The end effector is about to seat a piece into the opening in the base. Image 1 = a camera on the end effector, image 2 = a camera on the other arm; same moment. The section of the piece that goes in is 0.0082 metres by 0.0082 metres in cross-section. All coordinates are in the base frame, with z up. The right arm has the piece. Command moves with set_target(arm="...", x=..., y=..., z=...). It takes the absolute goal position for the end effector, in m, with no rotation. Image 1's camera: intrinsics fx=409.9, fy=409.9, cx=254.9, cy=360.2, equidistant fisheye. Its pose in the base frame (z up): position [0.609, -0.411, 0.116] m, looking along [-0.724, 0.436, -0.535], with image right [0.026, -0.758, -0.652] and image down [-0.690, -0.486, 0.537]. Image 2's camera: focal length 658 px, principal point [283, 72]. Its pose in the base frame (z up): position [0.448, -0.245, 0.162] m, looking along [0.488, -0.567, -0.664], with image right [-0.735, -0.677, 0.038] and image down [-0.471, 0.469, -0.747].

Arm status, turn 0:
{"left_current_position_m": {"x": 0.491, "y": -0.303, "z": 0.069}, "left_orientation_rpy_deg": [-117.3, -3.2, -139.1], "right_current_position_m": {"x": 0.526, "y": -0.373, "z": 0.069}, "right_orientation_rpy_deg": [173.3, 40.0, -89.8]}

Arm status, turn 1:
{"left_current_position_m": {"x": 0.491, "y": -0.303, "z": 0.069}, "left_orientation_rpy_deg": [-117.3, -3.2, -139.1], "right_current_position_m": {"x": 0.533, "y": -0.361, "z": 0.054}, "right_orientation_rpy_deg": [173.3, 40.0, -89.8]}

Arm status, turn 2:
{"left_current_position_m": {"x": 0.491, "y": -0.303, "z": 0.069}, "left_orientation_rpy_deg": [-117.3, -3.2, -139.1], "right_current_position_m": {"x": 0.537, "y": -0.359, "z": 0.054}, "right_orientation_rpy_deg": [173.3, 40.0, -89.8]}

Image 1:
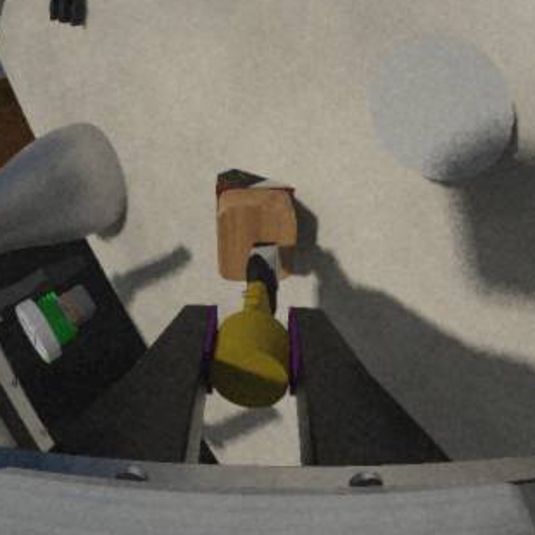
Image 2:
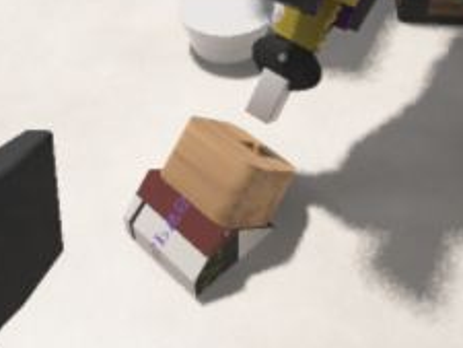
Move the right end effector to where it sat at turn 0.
set_target(arm="right", x=0.526, y=-0.373, z=0.069)
